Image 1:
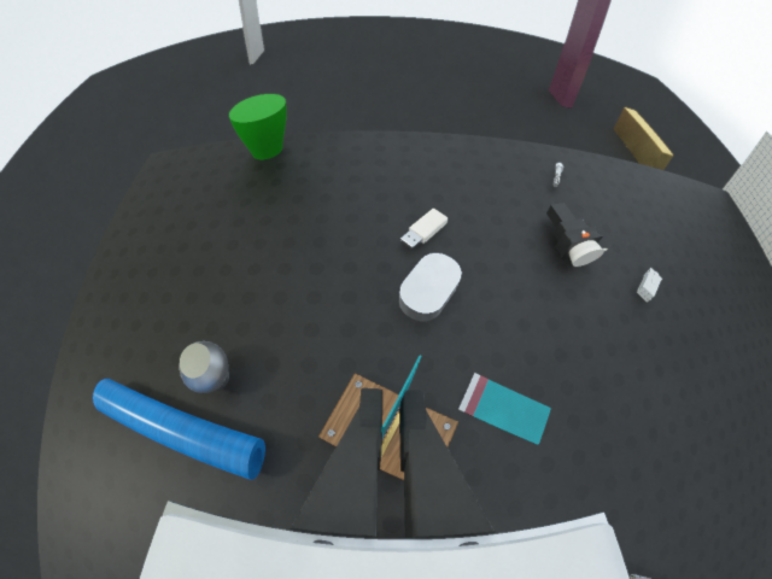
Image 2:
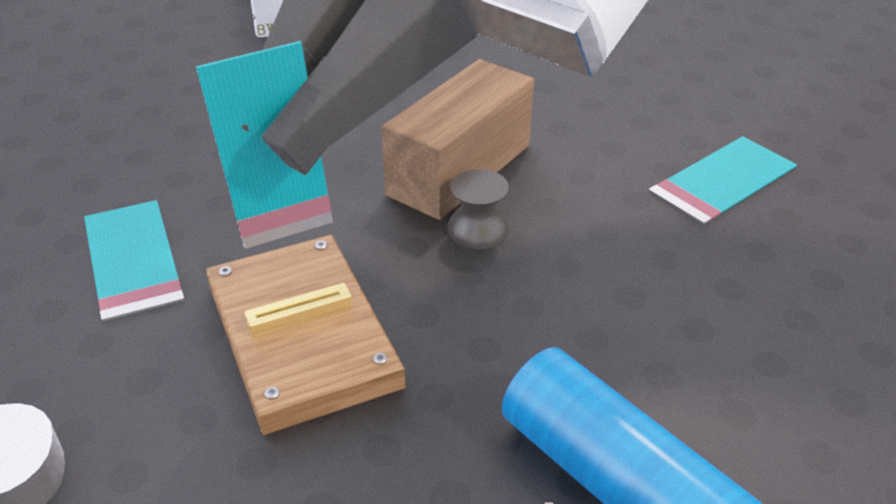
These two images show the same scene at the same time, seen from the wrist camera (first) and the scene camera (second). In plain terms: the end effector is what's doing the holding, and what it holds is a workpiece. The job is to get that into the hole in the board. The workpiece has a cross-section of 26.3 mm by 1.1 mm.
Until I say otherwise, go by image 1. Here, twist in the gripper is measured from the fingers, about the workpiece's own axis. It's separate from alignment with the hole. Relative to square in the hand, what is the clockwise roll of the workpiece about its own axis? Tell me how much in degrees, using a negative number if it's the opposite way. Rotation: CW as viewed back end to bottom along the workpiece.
+25
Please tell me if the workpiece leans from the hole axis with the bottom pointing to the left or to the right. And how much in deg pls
Left, 1 deg
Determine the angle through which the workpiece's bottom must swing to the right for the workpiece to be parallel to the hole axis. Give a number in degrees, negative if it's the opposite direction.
+1
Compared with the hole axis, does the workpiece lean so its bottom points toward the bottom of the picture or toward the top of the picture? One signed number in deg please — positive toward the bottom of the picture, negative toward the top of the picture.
+3
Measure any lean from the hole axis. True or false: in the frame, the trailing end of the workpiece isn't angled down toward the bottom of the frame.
True
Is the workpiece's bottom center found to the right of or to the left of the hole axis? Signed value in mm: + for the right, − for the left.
-0.1
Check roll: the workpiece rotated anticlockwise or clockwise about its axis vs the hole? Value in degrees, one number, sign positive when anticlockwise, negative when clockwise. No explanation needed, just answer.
-1
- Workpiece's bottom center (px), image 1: (390, 423)
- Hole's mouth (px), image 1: (388, 429)
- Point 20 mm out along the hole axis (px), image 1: (390, 425)
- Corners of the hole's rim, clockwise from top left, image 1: (397, 408), (400, 409), (378, 451), (376, 450)
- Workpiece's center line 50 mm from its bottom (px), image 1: (400, 396)
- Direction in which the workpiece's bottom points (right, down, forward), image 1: [-0.07, 0.55, 0.83]
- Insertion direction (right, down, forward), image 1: [-0.04, 0.51, 0.86]
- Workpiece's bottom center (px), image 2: (288, 234)
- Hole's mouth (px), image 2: (298, 303)
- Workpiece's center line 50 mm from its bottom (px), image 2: (255, 83)
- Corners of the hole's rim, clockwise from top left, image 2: (255, 314), (339, 290), (340, 293), (256, 317)
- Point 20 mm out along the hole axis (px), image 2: (291, 254)
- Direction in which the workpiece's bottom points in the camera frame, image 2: [0.05, 0.74, 0.67]
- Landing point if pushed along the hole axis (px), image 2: (299, 303)
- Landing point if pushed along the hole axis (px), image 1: (388, 430)
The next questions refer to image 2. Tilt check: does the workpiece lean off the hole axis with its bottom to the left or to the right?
Right
